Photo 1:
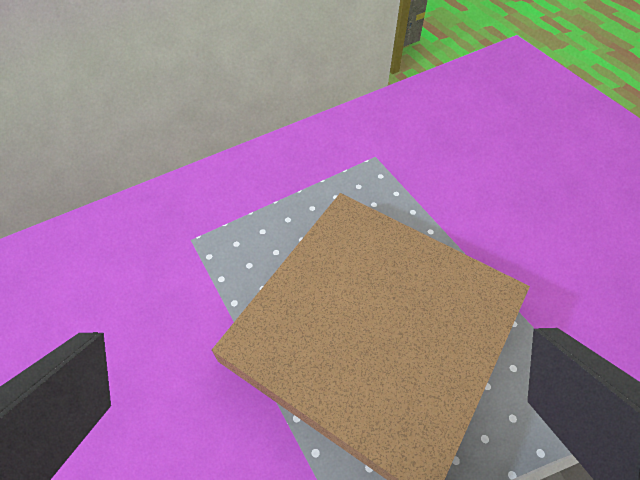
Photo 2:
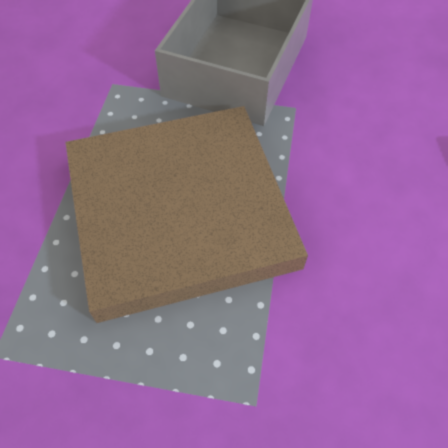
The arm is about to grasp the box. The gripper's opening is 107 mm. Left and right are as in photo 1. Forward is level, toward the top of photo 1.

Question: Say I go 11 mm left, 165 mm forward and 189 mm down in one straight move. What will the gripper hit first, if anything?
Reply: Nothing
